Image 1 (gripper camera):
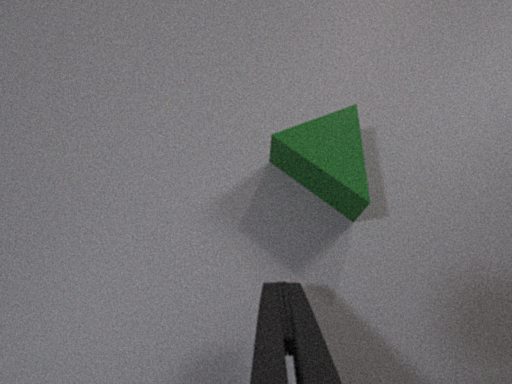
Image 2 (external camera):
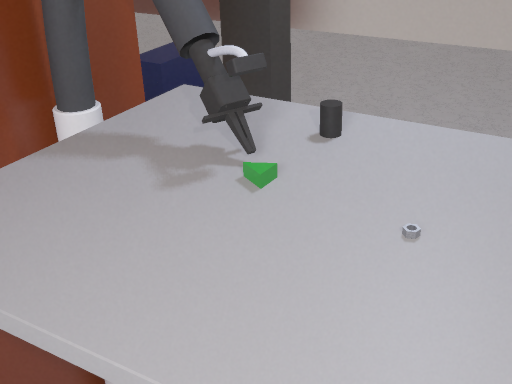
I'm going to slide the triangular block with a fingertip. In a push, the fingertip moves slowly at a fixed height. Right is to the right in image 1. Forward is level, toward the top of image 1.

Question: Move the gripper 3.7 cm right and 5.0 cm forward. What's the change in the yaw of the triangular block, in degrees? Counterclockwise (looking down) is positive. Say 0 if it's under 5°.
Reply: 31

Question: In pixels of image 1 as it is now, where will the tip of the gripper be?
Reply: (359, 173)

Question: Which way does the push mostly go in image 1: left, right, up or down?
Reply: up

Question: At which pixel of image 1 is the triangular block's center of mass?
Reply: (326, 158)
